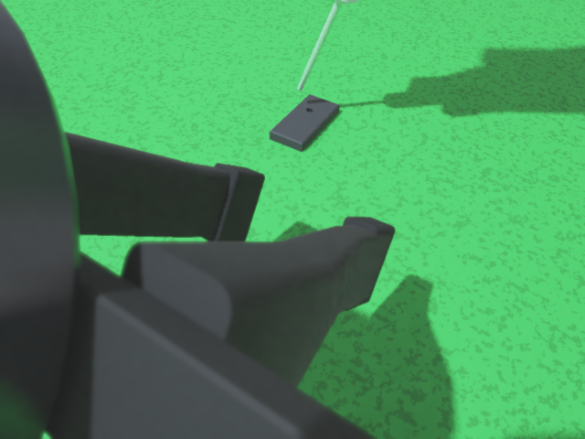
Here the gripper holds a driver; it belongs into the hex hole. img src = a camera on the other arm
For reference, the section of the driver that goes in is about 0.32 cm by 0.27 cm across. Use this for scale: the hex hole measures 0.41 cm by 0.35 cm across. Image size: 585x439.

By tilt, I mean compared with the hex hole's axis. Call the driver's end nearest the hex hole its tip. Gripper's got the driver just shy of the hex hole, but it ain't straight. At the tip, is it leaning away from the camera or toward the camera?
Away

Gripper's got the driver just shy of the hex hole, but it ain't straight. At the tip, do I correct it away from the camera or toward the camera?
Toward

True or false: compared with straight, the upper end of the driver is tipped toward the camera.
True

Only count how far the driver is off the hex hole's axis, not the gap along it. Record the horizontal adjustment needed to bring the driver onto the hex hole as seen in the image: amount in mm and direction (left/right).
6 mm right

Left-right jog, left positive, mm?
-6 mm

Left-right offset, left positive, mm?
6 mm

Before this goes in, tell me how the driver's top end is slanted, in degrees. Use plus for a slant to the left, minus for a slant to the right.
-17.1°

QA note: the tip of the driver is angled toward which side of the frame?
Left

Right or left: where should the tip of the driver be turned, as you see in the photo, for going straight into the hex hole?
right

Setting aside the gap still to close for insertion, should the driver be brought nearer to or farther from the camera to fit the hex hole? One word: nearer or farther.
nearer
